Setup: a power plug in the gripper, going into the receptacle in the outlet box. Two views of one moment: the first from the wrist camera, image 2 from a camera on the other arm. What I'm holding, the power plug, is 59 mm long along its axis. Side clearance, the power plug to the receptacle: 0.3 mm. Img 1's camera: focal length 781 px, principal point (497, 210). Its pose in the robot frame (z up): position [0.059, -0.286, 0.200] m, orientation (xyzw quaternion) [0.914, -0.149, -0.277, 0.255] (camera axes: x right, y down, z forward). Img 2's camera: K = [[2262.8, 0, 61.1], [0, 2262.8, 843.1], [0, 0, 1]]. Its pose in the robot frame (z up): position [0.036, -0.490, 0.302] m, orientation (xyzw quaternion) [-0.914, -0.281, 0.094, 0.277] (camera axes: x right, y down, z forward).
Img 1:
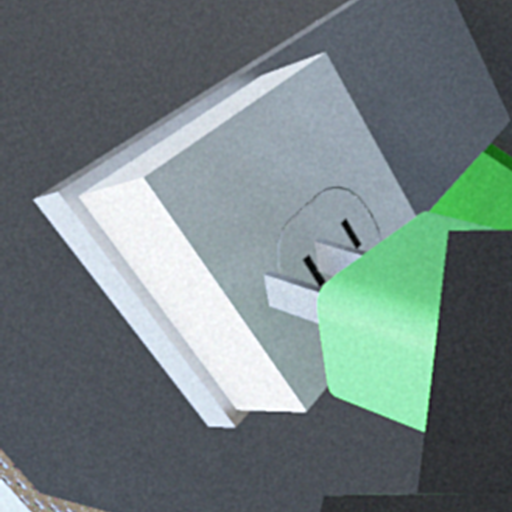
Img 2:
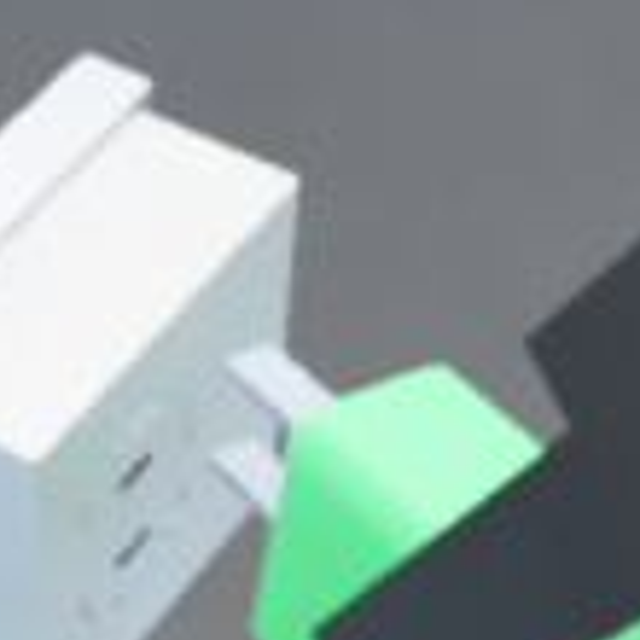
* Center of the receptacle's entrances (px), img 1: (333, 252)
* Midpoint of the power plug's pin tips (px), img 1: (293, 270)
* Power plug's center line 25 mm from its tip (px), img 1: (410, 307)
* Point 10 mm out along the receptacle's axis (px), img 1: (368, 246)
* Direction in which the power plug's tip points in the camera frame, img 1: [-0.87, -0.21, 0.44]
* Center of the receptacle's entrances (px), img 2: (134, 511)
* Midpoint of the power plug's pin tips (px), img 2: (236, 403)
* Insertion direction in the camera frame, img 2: [-0.82, -0.46, 0.33]
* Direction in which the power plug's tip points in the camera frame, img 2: [-0.56, -0.65, 0.51]
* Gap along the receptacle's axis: 8.8 mm
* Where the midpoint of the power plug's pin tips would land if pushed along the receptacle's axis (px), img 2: (169, 372)
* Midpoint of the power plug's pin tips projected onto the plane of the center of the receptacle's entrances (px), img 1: (262, 274)
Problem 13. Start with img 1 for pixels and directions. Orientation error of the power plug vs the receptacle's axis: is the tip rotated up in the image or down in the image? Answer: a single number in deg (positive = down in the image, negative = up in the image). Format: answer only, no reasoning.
-20
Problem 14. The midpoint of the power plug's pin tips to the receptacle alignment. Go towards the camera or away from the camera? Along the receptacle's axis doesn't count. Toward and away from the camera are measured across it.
Away
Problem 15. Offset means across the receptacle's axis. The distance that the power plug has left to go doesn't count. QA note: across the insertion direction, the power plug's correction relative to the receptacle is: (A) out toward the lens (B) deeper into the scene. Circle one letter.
B
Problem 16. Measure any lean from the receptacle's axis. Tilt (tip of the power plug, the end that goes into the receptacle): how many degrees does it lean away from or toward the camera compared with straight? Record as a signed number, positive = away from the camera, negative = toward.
-8°
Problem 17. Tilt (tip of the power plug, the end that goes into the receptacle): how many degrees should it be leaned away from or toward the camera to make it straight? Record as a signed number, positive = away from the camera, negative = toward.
8°
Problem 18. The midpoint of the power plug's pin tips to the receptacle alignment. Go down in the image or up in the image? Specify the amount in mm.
Up, 2.4 mm
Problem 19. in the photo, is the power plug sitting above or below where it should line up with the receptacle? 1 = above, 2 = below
2
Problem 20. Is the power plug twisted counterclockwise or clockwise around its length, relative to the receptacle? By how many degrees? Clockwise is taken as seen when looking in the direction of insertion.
Clockwise, 10°
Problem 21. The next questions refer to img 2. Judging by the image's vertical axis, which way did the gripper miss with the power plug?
Up
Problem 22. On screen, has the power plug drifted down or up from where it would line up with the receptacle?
Up
